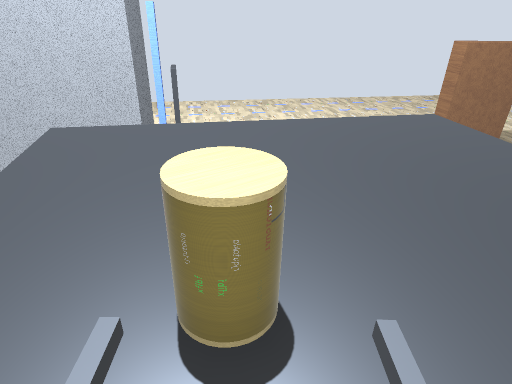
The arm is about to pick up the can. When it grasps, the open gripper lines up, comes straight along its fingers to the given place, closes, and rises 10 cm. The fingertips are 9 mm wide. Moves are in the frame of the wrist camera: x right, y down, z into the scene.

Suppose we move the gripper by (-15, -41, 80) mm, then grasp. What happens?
It's held firmly, and lifts cleanly.
